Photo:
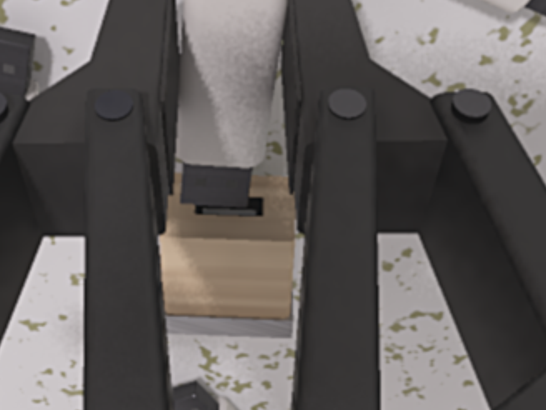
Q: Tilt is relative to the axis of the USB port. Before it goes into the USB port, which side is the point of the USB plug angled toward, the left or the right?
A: It's angled toward the left.
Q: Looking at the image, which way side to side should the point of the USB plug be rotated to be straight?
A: Right
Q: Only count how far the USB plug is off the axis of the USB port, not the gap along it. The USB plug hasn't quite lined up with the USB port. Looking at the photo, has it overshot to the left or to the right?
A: It has overshot to the left.
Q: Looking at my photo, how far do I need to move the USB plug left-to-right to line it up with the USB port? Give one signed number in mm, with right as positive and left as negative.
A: +3 mm
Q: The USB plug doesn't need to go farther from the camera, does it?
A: Yes, it does.
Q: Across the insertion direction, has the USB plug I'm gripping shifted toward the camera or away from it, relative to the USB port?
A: It has shifted toward the camera.
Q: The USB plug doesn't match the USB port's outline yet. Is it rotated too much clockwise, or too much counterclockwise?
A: It's rotated too much counterclockwise.
